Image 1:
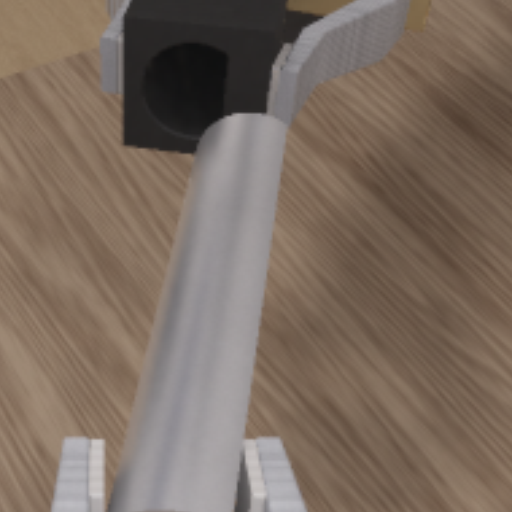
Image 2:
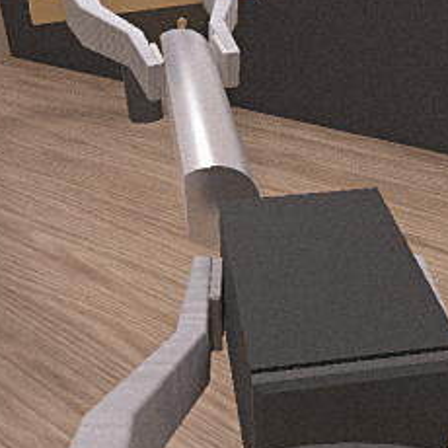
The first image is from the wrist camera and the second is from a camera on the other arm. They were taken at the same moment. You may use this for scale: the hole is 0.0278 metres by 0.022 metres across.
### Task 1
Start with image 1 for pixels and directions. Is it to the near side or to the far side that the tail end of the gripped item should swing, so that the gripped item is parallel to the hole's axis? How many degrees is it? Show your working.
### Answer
If it were straight, the gripped item would be seen about 34° from end-on
It's seen about 35° from end-on
Its tail end leans 35 - 34 = 1° to the far side, so its tip points to the near side
Answer: 1° to the near side
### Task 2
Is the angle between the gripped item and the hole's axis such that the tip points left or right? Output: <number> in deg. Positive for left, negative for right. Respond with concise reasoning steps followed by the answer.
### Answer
Tip at [250, 160]
50 mm back along its center line: [226, 296]
If it were straight, that would be at [221, 292]
The difference has a component of 5.6 px right
At about 4.78 px/mm, that's 5.6 / 4.78 = 1.2 mm
Its tail end leans asin(1.2 / 50) = 1° that way, so its tip points left
Answer: 1
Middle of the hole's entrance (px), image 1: [193, 92]
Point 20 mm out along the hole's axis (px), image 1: [181, 132]
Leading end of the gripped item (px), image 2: [213, 207]
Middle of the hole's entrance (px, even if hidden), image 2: [296, 257]
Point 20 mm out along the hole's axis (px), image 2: [282, 213]
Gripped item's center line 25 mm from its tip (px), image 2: [204, 164]
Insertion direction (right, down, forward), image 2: [0.16, 0.53, -0.83]
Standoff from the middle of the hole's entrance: 27.6 mm
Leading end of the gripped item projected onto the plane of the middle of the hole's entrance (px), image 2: [224, 267]
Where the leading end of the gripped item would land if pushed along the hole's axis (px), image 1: [263, 102]
